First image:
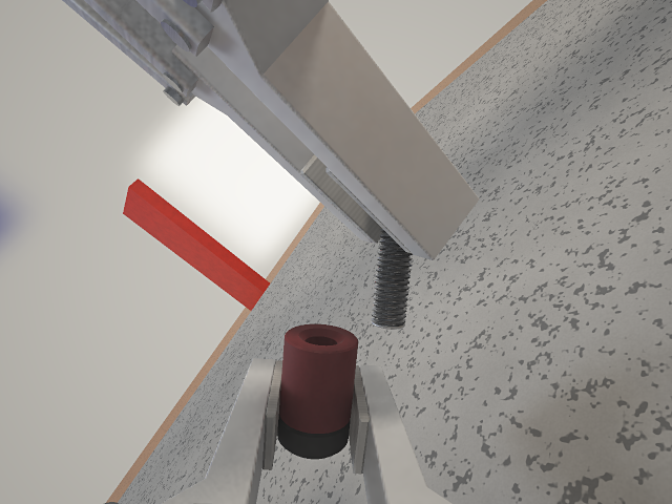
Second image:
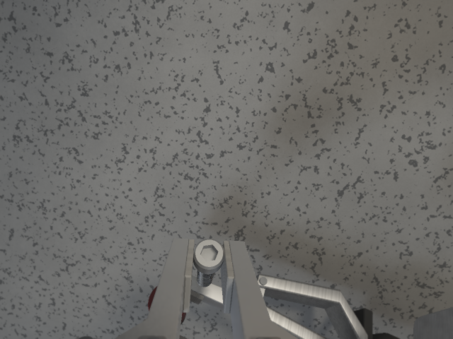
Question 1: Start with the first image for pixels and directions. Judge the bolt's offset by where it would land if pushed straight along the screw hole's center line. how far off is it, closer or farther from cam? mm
closer, 10.9 mm
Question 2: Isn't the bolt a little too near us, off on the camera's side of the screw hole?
Yes
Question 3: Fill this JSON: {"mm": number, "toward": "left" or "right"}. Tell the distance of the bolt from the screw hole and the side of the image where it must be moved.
{"mm": 15.6, "toward": "left"}
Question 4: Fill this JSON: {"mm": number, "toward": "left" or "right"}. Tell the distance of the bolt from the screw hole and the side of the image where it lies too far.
{"mm": 15.6, "toward": "right"}
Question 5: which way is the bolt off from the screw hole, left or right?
right
